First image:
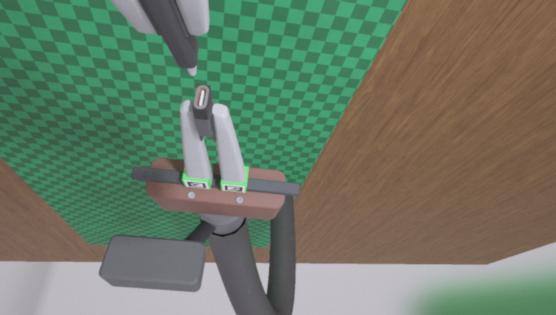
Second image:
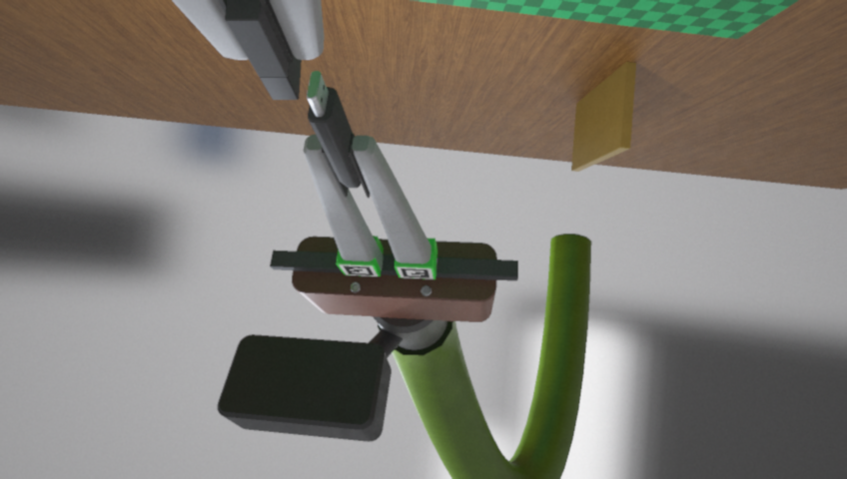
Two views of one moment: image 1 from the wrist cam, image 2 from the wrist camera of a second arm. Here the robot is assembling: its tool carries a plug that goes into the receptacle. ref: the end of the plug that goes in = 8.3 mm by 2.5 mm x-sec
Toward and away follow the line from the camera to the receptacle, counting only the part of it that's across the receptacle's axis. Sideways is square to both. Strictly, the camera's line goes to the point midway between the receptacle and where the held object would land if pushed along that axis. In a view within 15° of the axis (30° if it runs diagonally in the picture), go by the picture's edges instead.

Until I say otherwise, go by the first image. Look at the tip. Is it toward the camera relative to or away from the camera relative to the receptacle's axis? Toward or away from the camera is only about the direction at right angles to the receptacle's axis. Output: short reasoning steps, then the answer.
The first image: tip at (193, 65), receptacle at (201, 97)
The second image: tip at (313, 84), receptacle at (287, 74)
Let g be the gap along the axis, d the offset away from the first image's camera, and s the offset to the right in the first image
s ≈ -0.7 mm
In the first image it looks 11.2 mm out along the axis: 0.53 g + 0.85 d = 11.2
In the second image it looks 4.0 mm out along the axis: 0.57 g - 0.58 d - 0.58 s = 4.0
Solving: g = 12.1 mm, d = 5.7 mm
=> Away
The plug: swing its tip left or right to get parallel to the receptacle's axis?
Left
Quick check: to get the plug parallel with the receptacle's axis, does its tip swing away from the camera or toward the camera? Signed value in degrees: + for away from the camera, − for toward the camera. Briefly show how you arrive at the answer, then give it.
If it were straight, the plug would be seen about 38° from end-on
It's seen about 31° from end-on
Its rear end leans 38 - 31 = 7° toward the camera, so its tip points away from the camera
=> -7
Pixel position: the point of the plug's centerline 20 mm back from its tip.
(177, 30)
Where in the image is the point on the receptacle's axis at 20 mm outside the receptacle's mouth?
(195, 64)
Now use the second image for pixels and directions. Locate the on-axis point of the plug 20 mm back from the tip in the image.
(335, 133)
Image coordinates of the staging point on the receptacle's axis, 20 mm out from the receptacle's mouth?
(309, 120)
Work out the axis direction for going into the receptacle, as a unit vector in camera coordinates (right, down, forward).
[0.00, -0.23, -0.97]
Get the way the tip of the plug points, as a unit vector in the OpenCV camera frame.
[-0.08, -0.37, -0.92]
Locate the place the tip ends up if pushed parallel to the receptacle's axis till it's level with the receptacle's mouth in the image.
(300, 52)
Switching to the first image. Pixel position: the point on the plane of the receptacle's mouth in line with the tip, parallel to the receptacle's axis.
(197, 84)
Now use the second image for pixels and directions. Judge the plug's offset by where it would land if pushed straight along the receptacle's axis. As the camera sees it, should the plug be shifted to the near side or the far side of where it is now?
the near side
